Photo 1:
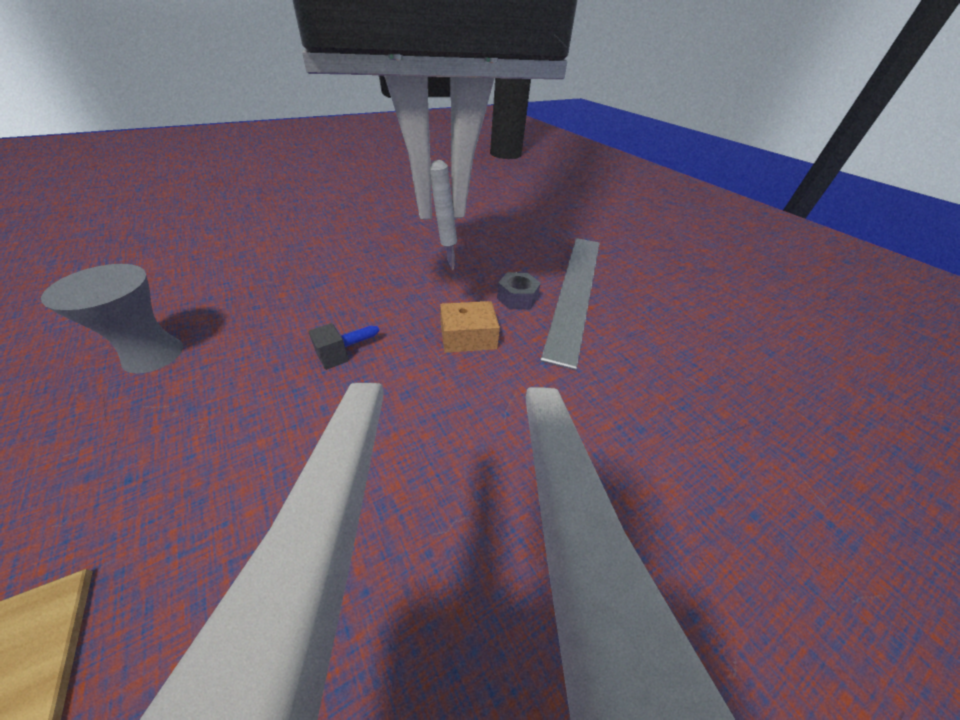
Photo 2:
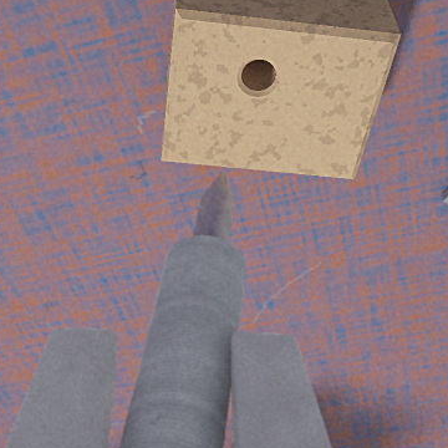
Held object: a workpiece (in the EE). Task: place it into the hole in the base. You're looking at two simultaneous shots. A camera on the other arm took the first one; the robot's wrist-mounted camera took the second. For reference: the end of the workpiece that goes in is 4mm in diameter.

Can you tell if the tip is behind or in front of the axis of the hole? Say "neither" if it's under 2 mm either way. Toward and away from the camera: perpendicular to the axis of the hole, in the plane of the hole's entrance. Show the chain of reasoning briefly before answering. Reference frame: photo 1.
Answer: Photo 1: tip at (452, 270), hole at (463, 310)
Photo 2: tip at (222, 173), hole at (258, 77)
Let g be the gap along the axis, d the offset away from photo 1's camera, and s the offset to the right in photo 1
s ≈ -6.3 mm
In photo 1 it looks 21.5 mm out along the axis: 0.8 g + 0.6 d + 0.01 s = 21.5
In photo 2 it looks 10.5 mm out along the axis: 0.5 g - 0.8 d + 0.34 s = 10.5
Solving: g = 26.4 mm, d = 0.7 mm
Final answer: neither

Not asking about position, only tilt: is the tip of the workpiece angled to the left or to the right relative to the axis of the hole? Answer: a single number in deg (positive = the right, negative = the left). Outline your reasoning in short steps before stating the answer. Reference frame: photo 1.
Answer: Tip at (452, 270)
50 mm back along its center line: (439, 172)
If it were straight, that would be at (453, 171)
The difference has a component of 14.5 px to the left
At about 2.23 px/mm, that's 14.5 / 2.23 = 6.5 mm
Its tail end leans asin(6.5 / 50) = 7° that way, so its tip points to the right
Final answer: 7

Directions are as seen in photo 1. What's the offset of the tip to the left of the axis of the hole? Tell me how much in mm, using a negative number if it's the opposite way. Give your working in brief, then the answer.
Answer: Tip at (452, 270), hole at (463, 310)
Gap along the axis ≈ 26.4 mm
Pushed straight in, it lands at (452, 309)
Its miss has a component of 10.5 px to the left
Scale that way ≈ 1.66 px/mm
Offset = 10.5 / 1.66 = 6.3 mm
Final answer: 6.3

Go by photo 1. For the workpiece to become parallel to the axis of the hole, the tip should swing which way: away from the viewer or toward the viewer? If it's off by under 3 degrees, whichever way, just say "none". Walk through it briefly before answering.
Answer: Tip at (452, 270)
50 mm back along its center line: (439, 172)
If it were straight, that would be at (453, 171)
The difference has a component of 0.5 px toward the viewer
At about 0.75 px/mm, that's 0.5 / 0.75 = 0.7 mm
Its tail end leans asin(0.7 / 50) = 1° that way, so its tip points away from the viewer
Final answer: none
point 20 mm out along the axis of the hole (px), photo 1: (464, 281)
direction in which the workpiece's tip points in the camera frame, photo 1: [0.09, 0.69, 0.72]
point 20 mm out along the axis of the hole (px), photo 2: (267, 157)
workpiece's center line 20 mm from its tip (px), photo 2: (201, 288)
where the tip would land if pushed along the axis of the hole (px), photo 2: (218, 63)

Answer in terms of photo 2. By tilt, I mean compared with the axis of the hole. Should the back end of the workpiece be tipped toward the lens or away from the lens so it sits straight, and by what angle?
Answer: Away from the lens, 2°
